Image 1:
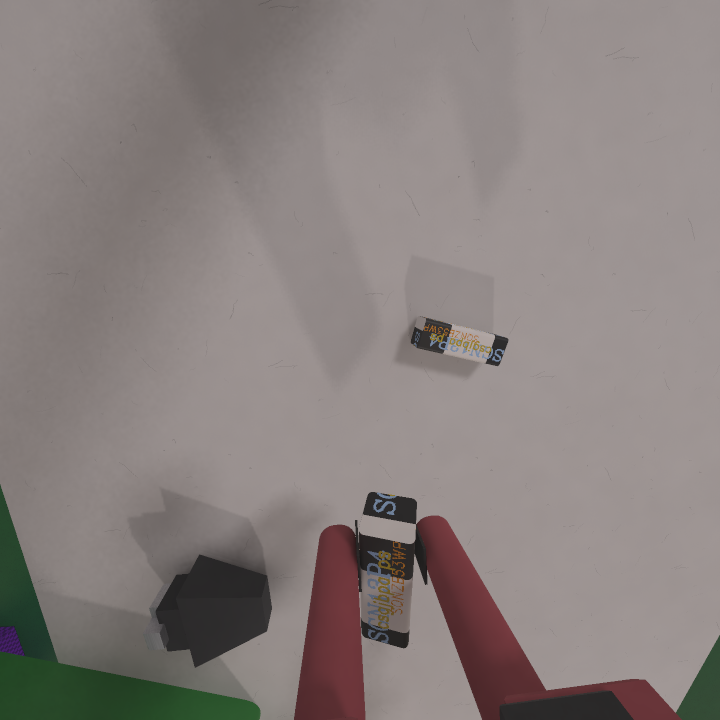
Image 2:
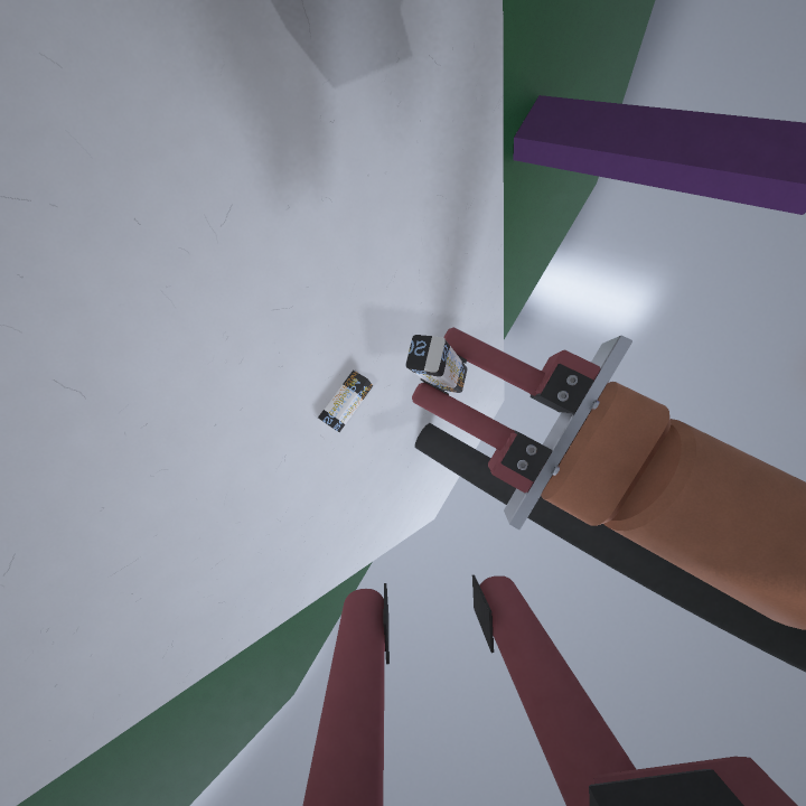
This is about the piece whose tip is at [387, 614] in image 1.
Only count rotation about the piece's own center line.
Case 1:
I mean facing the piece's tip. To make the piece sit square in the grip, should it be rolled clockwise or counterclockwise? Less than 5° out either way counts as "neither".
Clockwise
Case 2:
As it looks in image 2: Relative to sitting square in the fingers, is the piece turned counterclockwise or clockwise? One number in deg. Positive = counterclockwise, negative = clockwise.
17.0
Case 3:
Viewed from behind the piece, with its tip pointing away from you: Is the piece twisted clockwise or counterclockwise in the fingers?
Clockwise
